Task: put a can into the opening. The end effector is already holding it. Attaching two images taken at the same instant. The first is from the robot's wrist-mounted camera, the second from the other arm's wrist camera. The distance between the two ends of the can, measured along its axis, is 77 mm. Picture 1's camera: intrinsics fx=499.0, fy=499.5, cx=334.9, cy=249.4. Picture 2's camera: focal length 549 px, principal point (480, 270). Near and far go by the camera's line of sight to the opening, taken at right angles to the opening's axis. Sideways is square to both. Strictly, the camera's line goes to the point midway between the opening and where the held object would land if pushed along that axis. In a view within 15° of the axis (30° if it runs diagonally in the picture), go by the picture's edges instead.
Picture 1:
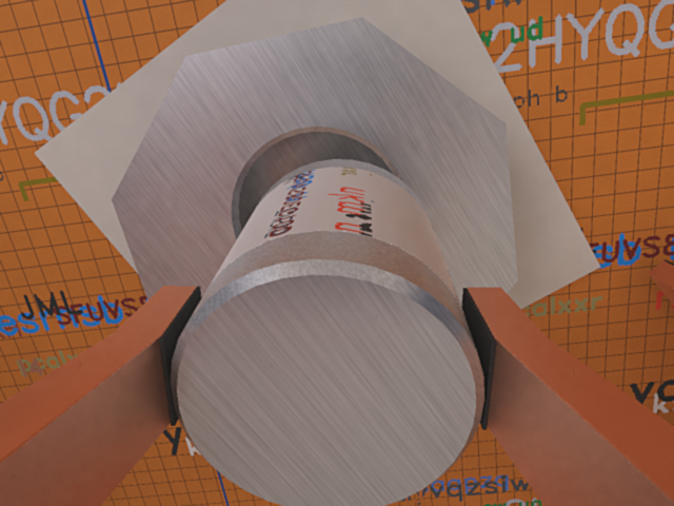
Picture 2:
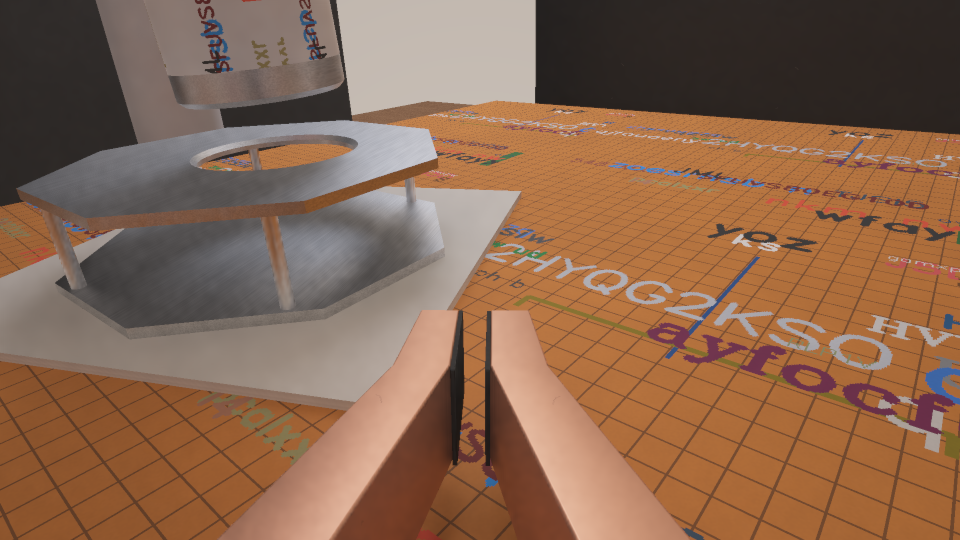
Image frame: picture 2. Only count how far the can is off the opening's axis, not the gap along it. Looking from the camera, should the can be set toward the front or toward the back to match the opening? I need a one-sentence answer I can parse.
It should be set toward the back.
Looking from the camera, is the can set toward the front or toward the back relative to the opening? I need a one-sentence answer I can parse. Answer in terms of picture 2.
It is set toward the front.
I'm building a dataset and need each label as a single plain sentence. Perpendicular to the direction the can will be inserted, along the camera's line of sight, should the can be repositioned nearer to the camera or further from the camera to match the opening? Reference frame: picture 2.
It should be repositioned further from the camera.
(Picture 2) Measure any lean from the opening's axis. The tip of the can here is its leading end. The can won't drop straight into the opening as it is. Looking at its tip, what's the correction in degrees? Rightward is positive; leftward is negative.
-3°
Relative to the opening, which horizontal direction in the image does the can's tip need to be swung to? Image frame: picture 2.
Left
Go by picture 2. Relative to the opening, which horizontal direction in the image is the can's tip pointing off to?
Right
